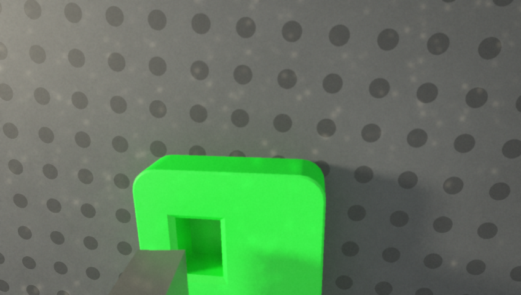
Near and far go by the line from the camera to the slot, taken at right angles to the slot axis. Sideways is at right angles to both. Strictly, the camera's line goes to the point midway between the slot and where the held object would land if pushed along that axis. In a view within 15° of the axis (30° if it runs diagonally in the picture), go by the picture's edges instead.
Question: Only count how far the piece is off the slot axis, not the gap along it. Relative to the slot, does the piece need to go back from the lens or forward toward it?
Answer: Forward toward the lens, 5.4 mm.
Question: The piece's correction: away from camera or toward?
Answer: Toward the camera.
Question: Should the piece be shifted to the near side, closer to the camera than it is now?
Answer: Yes
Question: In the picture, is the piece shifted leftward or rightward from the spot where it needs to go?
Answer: It's shifted leftward.
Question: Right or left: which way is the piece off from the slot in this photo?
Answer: It's off to the left.
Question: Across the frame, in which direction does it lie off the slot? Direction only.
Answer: left
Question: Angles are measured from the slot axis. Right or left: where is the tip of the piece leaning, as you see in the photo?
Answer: left
